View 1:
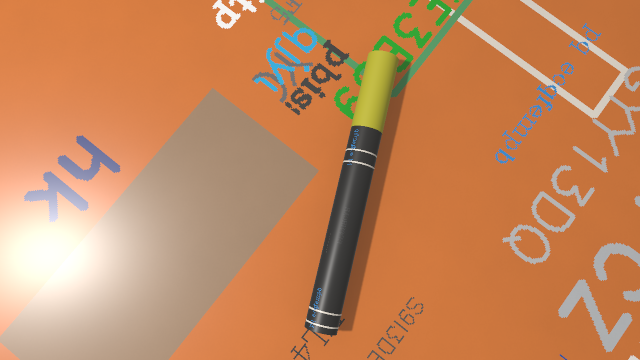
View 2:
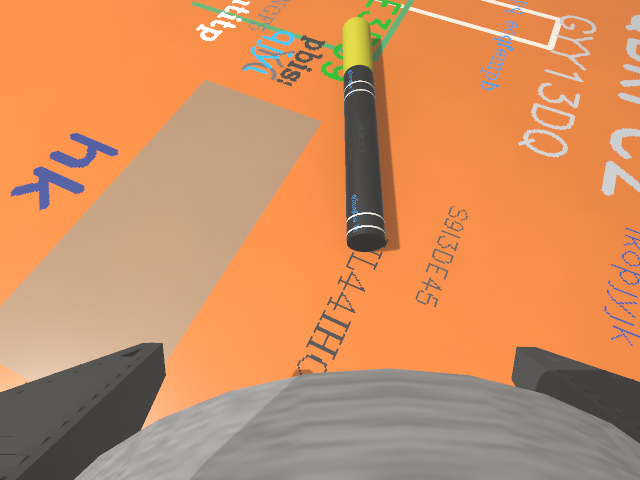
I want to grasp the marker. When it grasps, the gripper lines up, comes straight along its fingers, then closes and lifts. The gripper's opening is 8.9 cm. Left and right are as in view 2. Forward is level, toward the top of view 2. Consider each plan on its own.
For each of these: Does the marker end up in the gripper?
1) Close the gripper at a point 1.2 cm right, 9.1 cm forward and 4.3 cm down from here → Yes
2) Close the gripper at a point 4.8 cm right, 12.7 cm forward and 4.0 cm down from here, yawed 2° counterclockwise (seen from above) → Yes
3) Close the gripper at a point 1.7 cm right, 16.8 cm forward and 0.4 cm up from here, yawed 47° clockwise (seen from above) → No
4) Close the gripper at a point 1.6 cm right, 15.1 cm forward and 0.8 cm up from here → No
